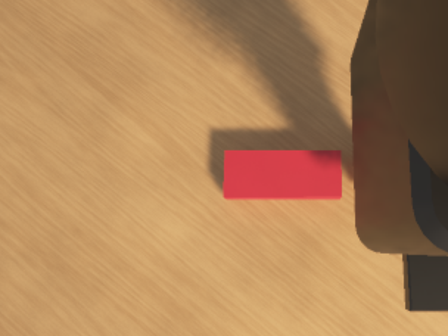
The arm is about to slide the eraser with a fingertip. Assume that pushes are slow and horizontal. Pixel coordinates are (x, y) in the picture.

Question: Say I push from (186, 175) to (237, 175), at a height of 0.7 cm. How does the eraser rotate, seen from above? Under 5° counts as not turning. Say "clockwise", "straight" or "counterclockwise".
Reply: straight
